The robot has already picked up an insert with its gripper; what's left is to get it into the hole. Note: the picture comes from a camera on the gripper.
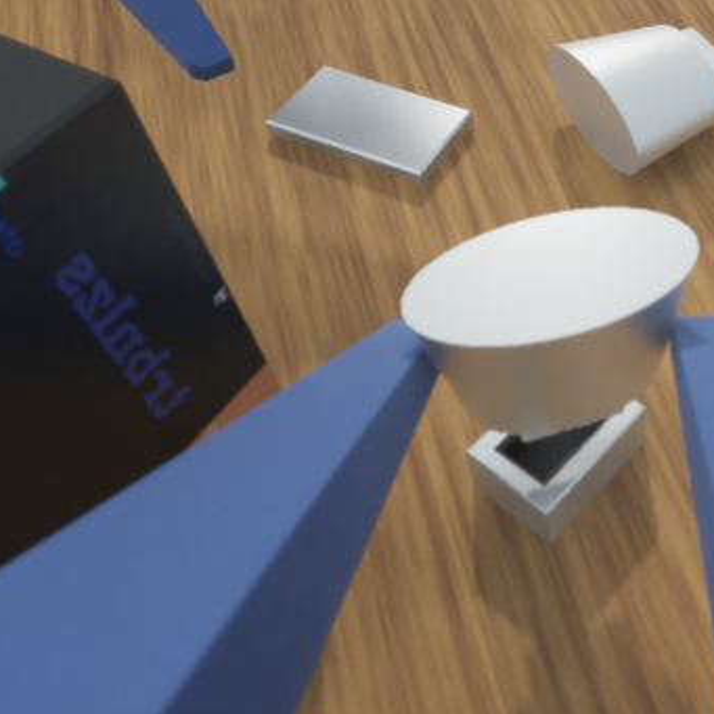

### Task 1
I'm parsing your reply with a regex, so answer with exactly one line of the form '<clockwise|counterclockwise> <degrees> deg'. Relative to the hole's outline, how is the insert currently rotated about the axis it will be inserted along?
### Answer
clockwise 32 deg
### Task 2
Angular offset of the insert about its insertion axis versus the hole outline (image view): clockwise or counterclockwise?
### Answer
clockwise
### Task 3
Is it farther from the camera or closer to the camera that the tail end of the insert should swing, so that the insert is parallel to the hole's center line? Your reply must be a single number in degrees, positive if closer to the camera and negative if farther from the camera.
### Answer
0
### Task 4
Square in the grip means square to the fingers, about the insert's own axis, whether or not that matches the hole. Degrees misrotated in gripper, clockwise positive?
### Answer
-18°
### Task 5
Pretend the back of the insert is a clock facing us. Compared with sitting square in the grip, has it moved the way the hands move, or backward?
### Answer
It has moved backward, 18°.
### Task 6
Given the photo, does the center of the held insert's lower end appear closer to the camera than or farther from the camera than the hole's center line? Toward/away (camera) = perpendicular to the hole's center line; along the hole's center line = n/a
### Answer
Closer
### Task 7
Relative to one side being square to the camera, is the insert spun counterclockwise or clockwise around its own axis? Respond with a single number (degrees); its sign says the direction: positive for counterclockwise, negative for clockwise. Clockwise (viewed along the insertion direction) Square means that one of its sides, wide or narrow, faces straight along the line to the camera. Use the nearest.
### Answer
13
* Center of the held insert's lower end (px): (566, 406)
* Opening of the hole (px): (556, 428)
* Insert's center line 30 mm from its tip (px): (554, 278)
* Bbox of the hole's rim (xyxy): [500, 381, 611, 480]
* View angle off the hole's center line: 32°
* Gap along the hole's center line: 7.1 mm
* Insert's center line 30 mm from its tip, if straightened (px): (555, 277)
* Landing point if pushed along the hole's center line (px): (568, 430)
